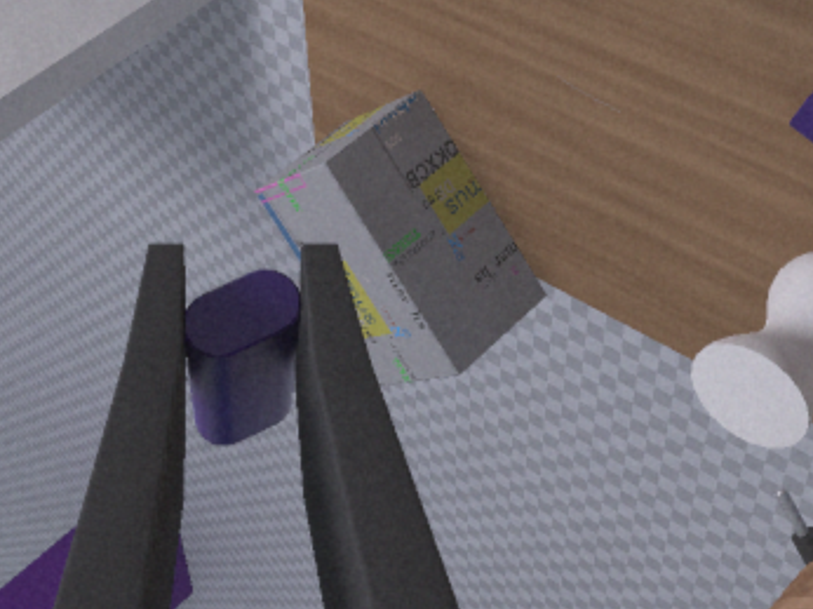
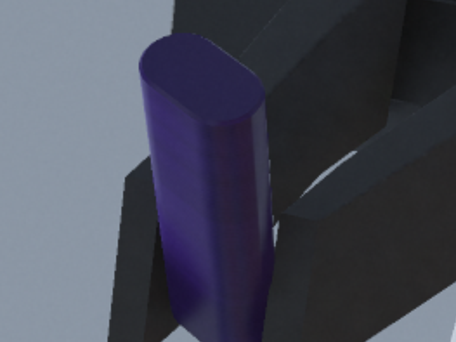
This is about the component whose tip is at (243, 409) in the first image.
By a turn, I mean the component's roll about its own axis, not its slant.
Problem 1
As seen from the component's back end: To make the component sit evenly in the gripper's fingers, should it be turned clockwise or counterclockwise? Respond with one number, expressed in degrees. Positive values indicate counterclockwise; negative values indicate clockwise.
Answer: -26

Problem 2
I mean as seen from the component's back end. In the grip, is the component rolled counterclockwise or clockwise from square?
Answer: Counterclockwise

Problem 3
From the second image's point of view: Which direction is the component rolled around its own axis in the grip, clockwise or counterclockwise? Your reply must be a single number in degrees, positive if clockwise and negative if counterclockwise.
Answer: 26

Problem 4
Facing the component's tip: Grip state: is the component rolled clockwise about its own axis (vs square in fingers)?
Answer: Yes
